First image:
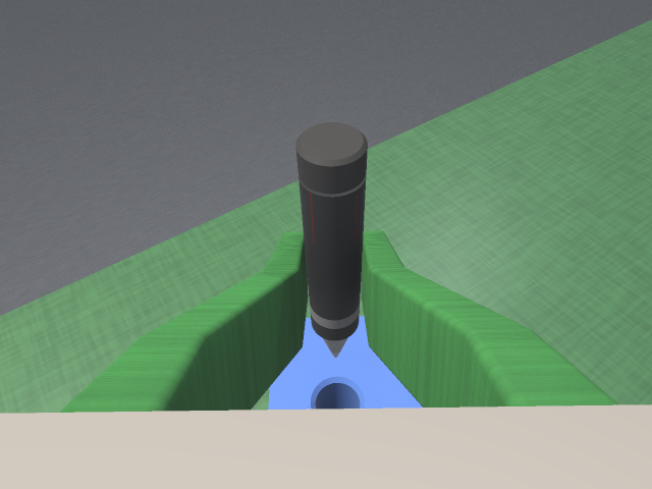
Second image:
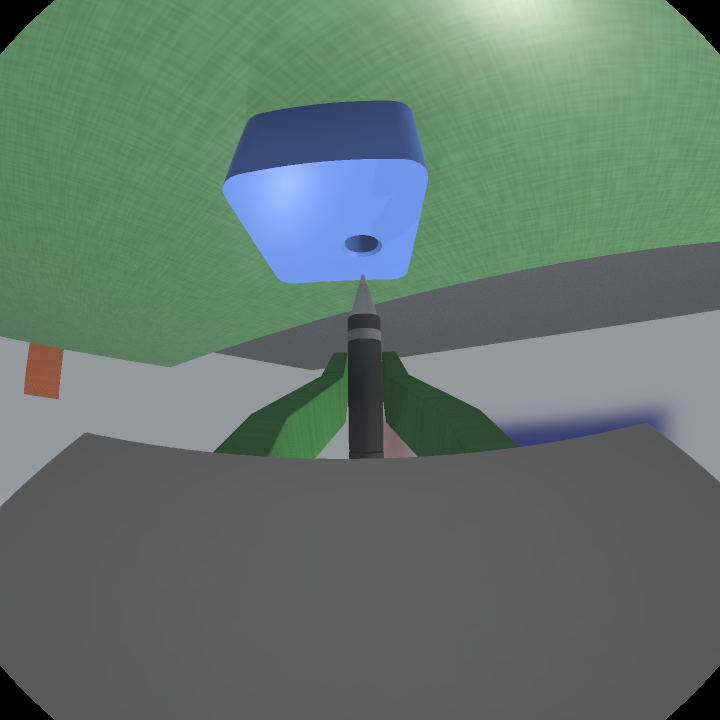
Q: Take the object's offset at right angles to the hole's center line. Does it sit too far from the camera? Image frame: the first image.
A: Yes.
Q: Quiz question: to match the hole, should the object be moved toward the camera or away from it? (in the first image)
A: Toward it
